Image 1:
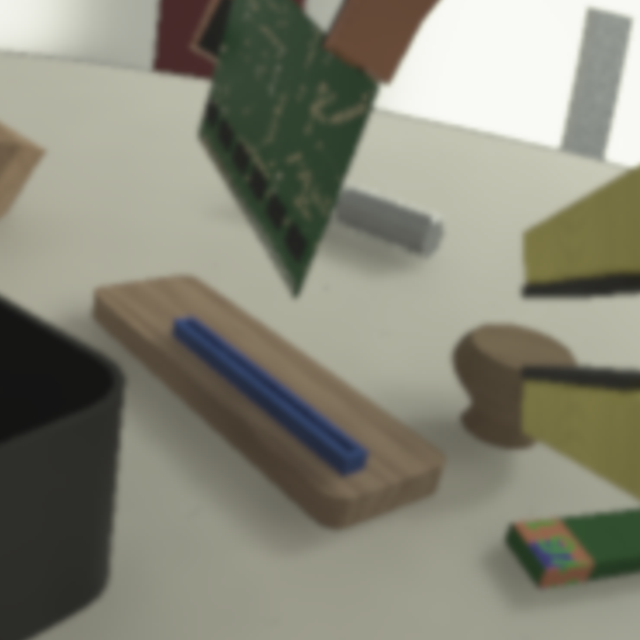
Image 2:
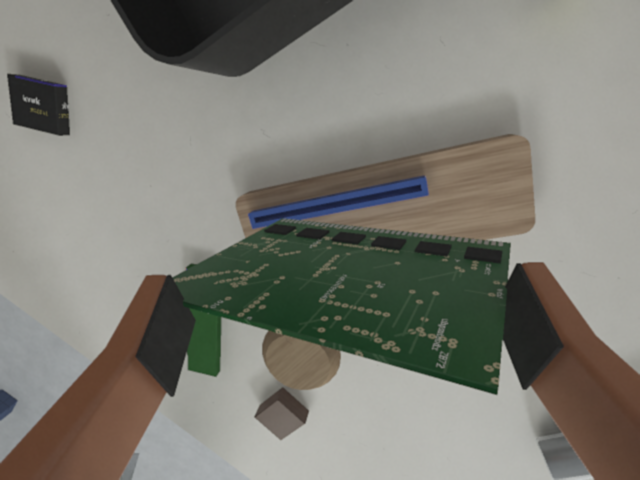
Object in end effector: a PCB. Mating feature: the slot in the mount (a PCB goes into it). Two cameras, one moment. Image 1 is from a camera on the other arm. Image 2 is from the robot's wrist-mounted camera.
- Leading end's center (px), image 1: (241, 208)
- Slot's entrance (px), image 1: (261, 378)
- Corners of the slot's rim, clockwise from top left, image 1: (184, 322), (192, 320), (355, 448), (346, 450)
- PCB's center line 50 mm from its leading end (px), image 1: (288, 65)
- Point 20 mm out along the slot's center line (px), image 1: (270, 320)
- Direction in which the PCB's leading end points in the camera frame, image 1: [-0.20, 0.73, 0.65]
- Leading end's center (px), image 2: (380, 230)
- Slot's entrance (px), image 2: (332, 205)
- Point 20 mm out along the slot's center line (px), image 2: (325, 215)
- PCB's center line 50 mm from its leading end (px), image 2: (314, 294)
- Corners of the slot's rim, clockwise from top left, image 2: (254, 217), (419, 184), (420, 191), (256, 223)
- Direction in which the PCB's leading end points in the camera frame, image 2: [0.46, -0.34, 0.82]
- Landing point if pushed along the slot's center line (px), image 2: (383, 201)
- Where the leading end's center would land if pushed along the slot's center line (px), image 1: (224, 342)

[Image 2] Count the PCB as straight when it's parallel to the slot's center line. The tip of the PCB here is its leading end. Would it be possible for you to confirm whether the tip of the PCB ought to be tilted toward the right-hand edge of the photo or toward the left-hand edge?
It ought to be tilted toward the left-hand edge.

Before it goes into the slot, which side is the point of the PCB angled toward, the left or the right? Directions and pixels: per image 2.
It's angled toward the right.

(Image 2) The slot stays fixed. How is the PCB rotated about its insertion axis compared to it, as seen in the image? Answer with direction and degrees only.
clockwise 11 degrees

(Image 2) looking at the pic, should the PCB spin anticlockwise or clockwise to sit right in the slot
anticlockwise

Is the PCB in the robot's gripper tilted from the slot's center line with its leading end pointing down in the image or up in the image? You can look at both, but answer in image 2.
Up

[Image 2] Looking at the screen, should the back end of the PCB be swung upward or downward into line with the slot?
upward

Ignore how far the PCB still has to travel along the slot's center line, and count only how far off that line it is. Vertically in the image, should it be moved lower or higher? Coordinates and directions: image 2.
Lower
